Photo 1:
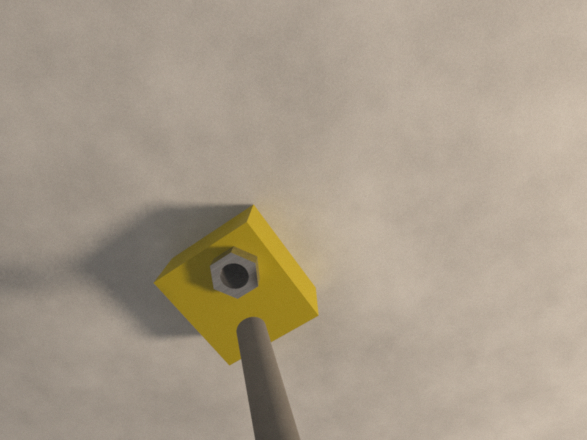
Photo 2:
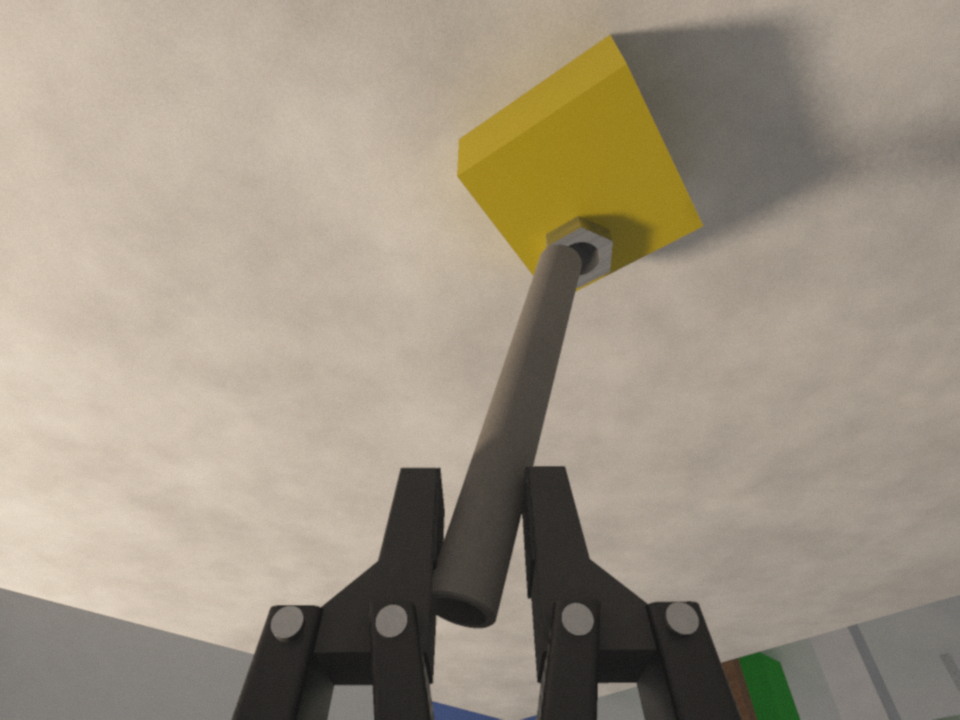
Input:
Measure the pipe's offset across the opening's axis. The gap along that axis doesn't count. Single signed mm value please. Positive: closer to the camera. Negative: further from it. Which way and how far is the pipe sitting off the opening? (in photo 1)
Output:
-10.0
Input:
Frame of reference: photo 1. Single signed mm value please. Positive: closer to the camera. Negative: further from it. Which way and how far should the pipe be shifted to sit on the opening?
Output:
10.0
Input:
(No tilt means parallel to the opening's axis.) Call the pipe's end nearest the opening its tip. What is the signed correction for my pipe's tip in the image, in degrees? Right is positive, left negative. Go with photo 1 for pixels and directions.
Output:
15°
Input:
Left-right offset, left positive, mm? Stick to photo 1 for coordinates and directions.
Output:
-12.7 mm
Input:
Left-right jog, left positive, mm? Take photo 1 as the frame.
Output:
12.7 mm
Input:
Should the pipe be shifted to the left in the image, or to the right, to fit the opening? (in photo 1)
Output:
It should be shifted to the left.
